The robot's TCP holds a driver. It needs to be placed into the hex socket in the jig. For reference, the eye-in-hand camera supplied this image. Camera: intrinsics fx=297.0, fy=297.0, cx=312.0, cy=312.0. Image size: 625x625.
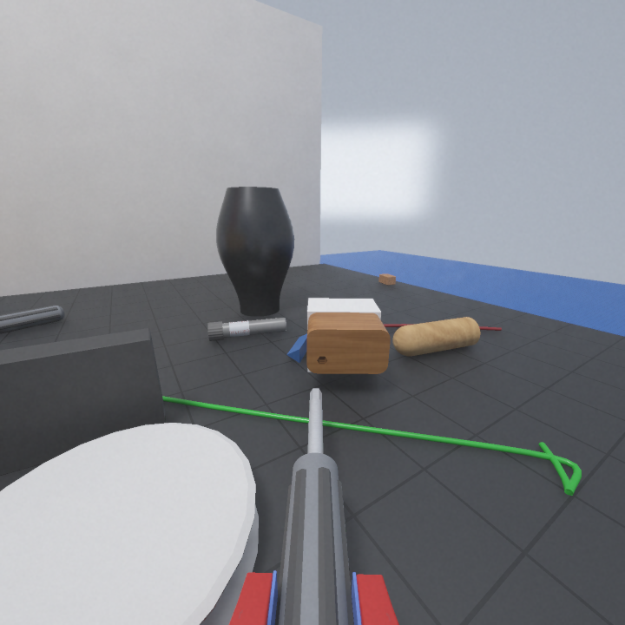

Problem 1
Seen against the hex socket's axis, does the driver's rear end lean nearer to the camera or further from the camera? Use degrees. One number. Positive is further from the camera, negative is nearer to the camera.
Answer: 0
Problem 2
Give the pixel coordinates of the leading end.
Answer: (315, 392)
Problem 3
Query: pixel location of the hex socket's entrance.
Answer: (322, 360)
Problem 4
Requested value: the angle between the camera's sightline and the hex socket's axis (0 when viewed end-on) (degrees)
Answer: 28°
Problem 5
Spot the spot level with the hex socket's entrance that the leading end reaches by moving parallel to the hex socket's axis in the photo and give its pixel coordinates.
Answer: (316, 361)
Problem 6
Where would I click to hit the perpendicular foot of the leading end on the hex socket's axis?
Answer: (323, 391)
